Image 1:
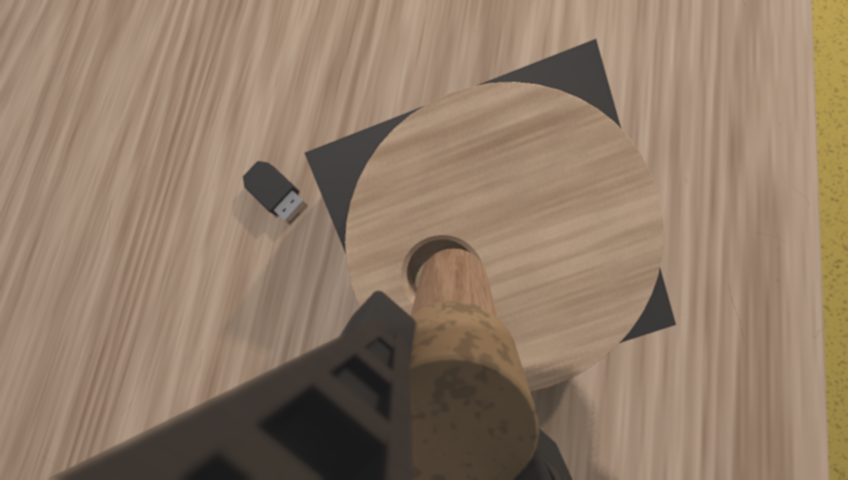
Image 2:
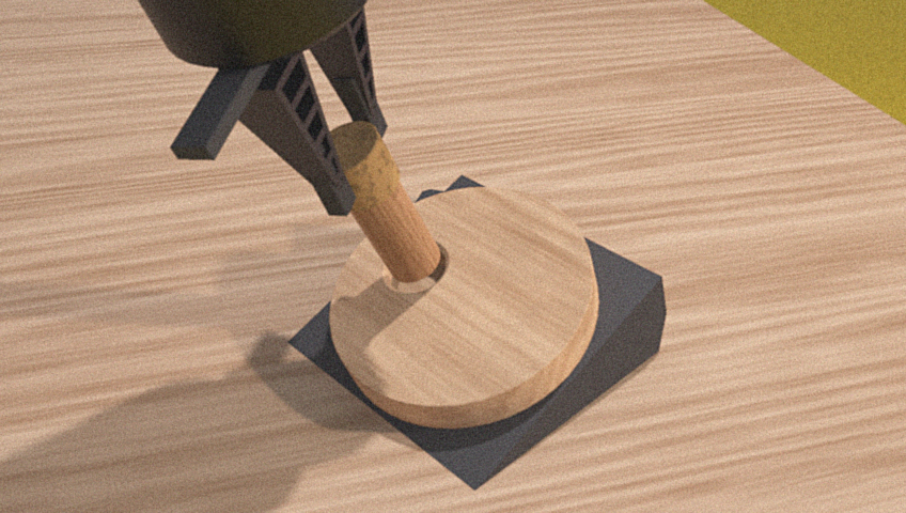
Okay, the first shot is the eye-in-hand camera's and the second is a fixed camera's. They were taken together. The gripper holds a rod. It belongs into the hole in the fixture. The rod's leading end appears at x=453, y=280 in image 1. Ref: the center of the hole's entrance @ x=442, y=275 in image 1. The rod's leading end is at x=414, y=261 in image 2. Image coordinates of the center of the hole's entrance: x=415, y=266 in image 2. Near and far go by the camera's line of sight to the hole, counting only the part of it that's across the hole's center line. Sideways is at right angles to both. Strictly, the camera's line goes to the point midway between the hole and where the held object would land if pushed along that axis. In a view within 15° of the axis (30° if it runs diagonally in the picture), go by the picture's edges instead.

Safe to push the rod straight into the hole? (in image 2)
No. Tilt the rod's rear end 5 degrees right and 2 degrees towards the camera, pivoting on its tip. Shift the rod 0.4 cm away from the camera. Then push it straight in.
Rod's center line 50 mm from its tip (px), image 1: x=453, y=357
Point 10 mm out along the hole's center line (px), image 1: x=442, y=283
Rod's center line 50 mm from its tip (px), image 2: x=368, y=186
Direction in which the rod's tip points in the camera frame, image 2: [0.34, 0.60, 0.72]
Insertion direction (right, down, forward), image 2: [0.25, 0.61, 0.75]
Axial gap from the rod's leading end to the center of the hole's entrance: 0.7 cm
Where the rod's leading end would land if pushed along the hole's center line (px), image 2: x=419, y=271
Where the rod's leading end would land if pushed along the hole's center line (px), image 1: x=452, y=275
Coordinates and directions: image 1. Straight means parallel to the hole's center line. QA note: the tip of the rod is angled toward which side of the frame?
Right
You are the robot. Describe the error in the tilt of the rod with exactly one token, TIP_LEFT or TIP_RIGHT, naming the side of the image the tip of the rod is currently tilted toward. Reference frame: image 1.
TIP_RIGHT
